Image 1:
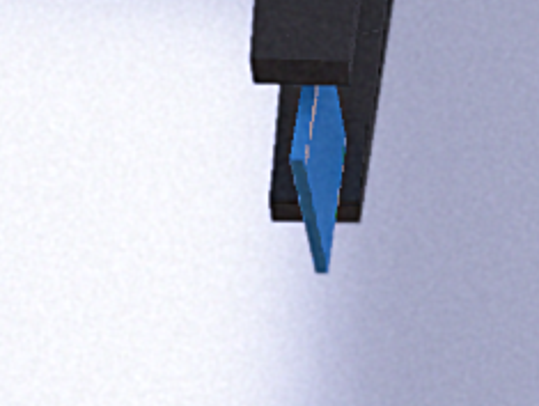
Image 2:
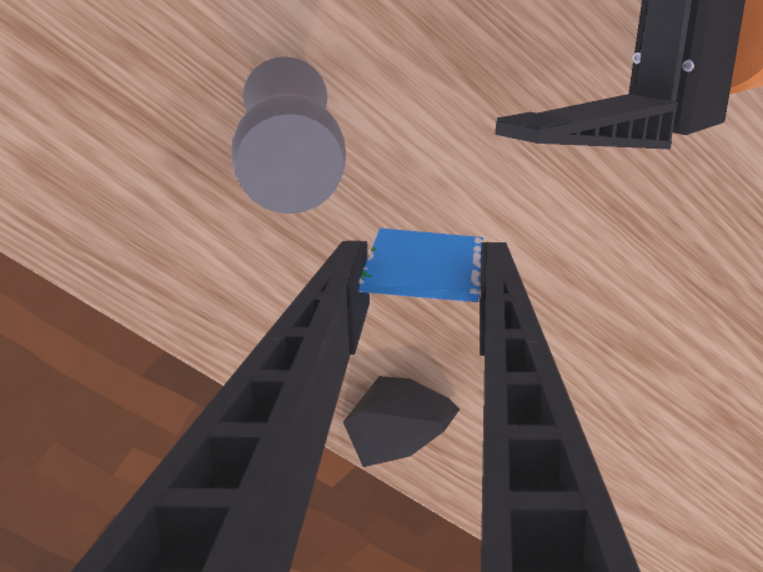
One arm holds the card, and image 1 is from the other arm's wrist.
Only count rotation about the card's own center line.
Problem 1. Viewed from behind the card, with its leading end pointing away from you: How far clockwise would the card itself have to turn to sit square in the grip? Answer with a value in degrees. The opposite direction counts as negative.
-4.6
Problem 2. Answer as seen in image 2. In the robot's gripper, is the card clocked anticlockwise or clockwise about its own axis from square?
Clockwise
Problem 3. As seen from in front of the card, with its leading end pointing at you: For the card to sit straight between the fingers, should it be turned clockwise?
Yes
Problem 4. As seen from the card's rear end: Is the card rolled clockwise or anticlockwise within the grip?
Clockwise
